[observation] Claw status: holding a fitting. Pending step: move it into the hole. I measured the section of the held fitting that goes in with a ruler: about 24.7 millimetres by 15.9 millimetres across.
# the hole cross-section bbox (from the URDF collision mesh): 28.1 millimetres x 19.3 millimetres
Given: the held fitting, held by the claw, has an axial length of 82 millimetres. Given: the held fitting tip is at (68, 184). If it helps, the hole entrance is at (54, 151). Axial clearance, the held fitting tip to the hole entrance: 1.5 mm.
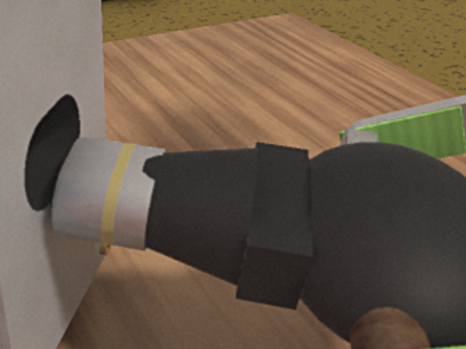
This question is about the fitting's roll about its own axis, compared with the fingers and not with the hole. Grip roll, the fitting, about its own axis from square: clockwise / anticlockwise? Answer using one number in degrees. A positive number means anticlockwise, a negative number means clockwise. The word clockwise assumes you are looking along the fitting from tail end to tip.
1
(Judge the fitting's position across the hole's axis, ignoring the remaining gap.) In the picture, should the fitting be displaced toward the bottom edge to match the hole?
No
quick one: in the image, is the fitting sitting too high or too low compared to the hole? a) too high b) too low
b
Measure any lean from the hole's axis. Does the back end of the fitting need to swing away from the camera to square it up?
No
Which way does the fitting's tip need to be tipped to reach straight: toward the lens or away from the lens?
Away from the lens, by 7°.
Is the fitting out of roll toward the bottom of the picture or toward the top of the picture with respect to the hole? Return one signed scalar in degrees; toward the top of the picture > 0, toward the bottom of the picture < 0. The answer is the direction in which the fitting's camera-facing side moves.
-2
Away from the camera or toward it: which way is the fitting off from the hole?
away
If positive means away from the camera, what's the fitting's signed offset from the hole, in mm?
+7 mm
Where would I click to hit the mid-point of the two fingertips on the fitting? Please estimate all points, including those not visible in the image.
(359, 243)
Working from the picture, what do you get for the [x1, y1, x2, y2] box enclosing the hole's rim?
[24, 94, 80, 211]
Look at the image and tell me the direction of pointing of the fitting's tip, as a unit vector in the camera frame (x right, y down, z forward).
[-0.97, -0.17, 0.15]
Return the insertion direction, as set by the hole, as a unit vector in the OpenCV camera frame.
[-0.95, -0.16, 0.27]
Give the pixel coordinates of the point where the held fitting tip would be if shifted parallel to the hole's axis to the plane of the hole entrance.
(61, 183)
